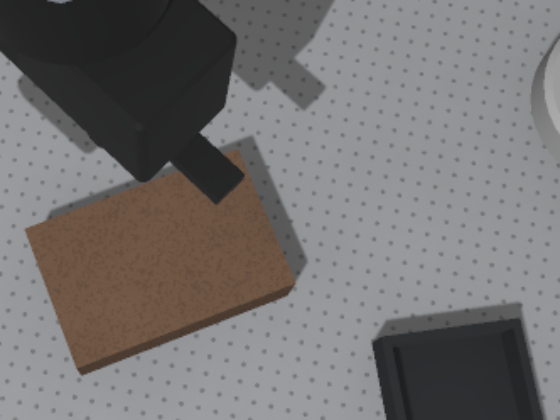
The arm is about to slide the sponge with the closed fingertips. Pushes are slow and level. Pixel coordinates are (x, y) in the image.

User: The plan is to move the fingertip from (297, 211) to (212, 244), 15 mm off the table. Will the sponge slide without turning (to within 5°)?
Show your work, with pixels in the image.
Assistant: In the image, it goes mostly left.
The center of mass is at (159, 263).
The push's line passes through the center of mass.
Pushing left, through the center of mass, slides it with almost no turn.
Answer: Yes
